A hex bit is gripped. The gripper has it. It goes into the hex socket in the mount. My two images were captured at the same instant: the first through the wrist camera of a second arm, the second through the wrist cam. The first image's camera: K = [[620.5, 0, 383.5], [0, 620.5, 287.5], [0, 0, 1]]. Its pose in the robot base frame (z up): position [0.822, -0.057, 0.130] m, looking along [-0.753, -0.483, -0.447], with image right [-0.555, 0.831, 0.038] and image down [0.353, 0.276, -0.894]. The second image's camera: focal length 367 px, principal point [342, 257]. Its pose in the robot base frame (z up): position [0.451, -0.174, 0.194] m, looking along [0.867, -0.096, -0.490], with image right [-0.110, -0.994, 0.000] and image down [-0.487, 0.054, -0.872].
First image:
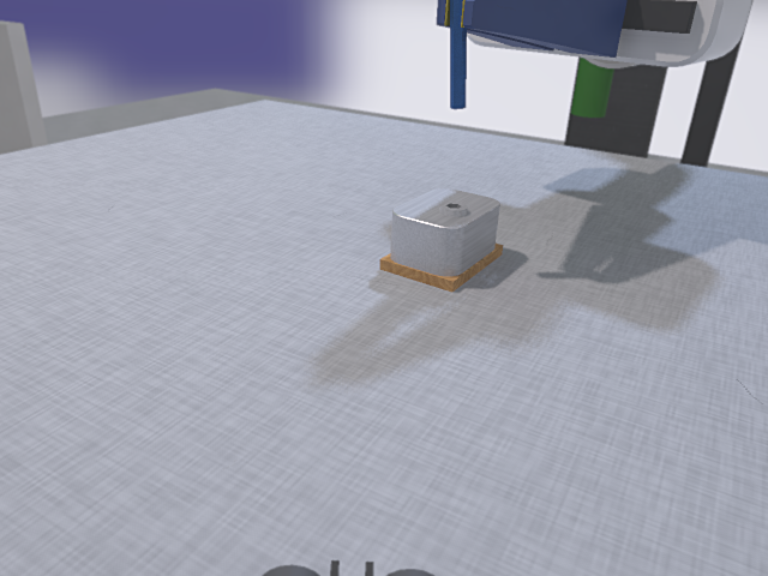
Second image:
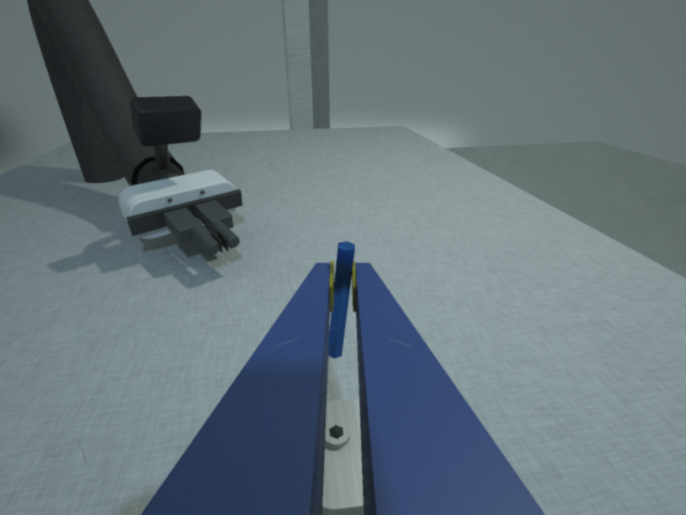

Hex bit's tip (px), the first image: [457, 108]
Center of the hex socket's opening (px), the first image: [453, 206]
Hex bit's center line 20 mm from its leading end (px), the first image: [458, 60]
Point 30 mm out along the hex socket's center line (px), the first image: [459, 143]
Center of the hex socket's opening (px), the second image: [336, 431]
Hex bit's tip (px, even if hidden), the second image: [334, 353]
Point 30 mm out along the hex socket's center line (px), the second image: [335, 388]
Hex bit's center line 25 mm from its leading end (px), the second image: [339, 306]
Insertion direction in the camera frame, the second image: [0.00, 0.87, 0.49]
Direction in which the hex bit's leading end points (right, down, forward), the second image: [-0.09, 0.87, 0.48]
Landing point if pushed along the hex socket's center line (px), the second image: [335, 423]
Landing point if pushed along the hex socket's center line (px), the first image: [449, 208]
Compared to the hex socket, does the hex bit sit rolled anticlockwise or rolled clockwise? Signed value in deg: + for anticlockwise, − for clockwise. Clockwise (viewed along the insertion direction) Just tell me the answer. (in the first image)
-6
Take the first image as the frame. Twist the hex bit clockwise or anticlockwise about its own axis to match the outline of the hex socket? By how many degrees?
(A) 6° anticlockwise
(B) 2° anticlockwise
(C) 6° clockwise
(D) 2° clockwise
A
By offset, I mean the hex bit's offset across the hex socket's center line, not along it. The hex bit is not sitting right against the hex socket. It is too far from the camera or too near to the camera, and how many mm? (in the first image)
Too near to the camera, by 4.2 mm.
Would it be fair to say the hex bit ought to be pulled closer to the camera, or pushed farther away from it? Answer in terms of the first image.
pushed
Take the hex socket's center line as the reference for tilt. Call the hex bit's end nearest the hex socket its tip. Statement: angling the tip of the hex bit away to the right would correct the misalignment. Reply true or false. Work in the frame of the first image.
false
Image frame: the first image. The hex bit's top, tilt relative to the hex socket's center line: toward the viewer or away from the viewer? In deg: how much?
2° away
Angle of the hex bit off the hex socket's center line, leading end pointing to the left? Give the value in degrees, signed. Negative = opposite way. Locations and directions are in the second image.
5
